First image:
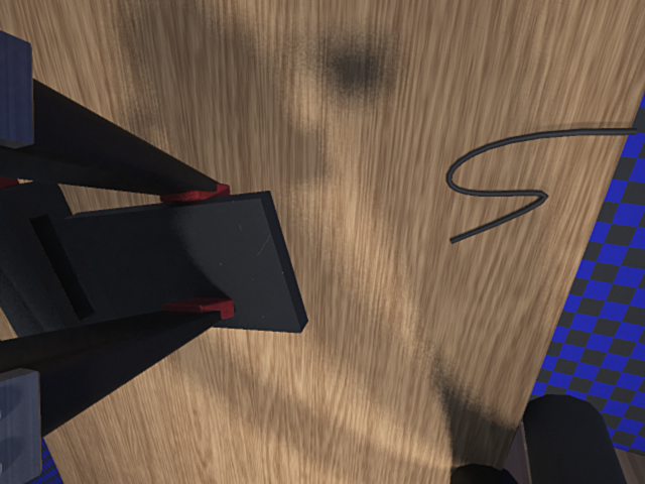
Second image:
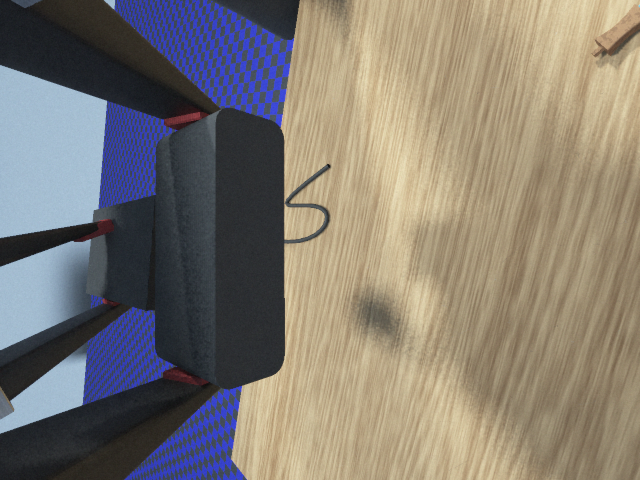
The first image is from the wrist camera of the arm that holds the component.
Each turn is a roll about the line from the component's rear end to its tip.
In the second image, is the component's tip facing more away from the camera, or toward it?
toward
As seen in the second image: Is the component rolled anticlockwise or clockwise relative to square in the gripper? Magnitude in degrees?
clockwise, 27°
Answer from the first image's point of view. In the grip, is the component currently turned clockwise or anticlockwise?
anticlockwise
